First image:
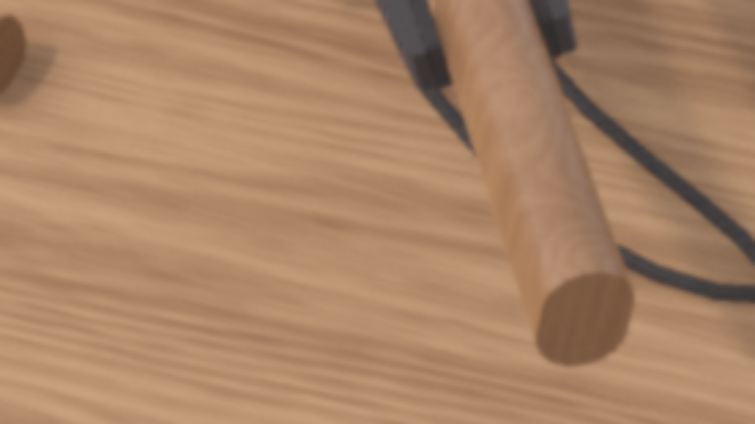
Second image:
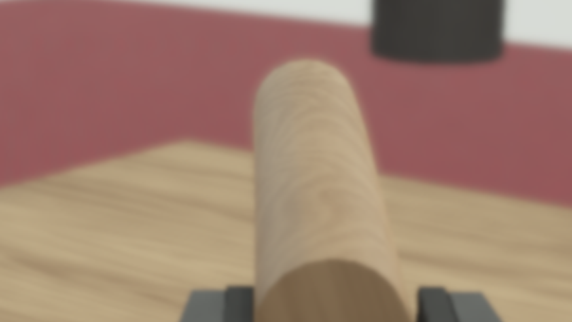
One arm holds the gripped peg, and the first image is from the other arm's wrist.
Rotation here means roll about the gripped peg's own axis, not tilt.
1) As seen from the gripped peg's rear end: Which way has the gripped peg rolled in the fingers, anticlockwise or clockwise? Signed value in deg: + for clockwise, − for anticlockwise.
-20
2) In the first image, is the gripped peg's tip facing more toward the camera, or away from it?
toward
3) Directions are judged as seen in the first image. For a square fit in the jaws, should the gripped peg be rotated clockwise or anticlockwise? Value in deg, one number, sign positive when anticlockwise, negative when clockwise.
20
